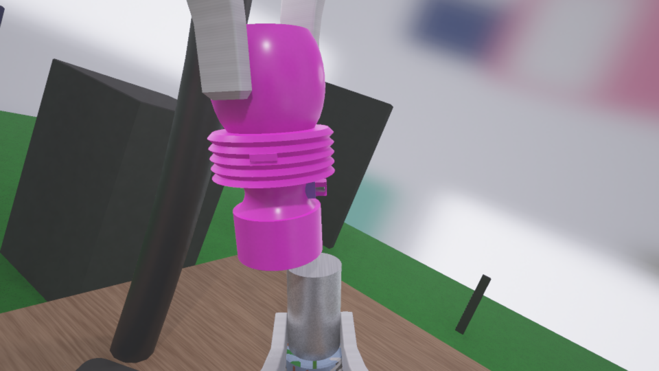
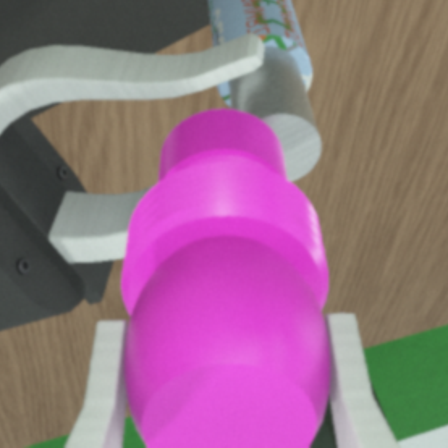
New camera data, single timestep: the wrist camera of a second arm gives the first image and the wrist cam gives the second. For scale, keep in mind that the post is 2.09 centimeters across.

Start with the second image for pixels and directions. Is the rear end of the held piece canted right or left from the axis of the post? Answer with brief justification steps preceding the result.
Leading end at (221, 160)
50 mm back along its center line: (226, 329)
If it were straight, that would be at (238, 335)
The difference has a component of 11.0 px left
At about 5.73 px/mm, that's 11.0 / 5.73 = 1.9 mm
Its rear end leans asin(1.9 / 50) = 2° that way, so its leading end points right
=> left
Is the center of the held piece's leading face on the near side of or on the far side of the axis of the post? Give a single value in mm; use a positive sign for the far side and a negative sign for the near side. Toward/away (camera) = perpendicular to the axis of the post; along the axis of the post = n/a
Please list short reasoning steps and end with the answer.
The second image: leading end at (221, 160), post at (279, 149)
The first image: leading end at (280, 250), post at (314, 263)
Let g be the gap along the axis, d the offset away from the second image's camera, and s the offset to the right in the second image
s ≈ -13.9 mm
In the second image it looks -0.1 mm out along the axis: 0.6 g + 0.8 d + 0.05 s = -0.1
In the first image it looks 4.5 mm out along the axis: 0.9 g - 0.16 d + 0.41 s = 4.5
Solving: g = 10.1 mm, d = -6.8 mm
=> -6.8
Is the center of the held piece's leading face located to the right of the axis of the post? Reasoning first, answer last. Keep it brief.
Leading end at (221, 160), post at (279, 149)
Gap along the axis ≈ 10.2 mm
Pushed straight on, it lands at (219, 135)
Its miss has a component of 56.8 px left
Scale that way ≈ 4.09 px/mm
Offset = 56.8 / 4.09 = 13.9 mm
=> no
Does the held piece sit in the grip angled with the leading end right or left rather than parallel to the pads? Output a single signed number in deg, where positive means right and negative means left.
0
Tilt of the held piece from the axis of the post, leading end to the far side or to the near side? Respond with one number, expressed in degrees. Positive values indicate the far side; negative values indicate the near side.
2
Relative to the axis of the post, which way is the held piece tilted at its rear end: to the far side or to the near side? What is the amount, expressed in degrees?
2° to the near side
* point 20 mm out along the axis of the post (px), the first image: (313, 213)
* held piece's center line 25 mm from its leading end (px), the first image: (275, 179)
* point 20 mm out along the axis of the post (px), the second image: (290, 203)
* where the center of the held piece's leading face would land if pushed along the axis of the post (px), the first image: (281, 277)
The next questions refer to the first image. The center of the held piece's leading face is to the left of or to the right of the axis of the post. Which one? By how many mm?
11.9 mm left
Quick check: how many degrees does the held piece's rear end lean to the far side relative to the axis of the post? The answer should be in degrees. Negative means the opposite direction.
-1
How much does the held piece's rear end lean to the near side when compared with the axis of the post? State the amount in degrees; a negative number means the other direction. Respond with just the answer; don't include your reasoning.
1
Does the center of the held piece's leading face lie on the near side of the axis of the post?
yes
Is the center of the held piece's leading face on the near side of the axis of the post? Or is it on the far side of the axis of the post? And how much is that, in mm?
9.9 mm to the near side
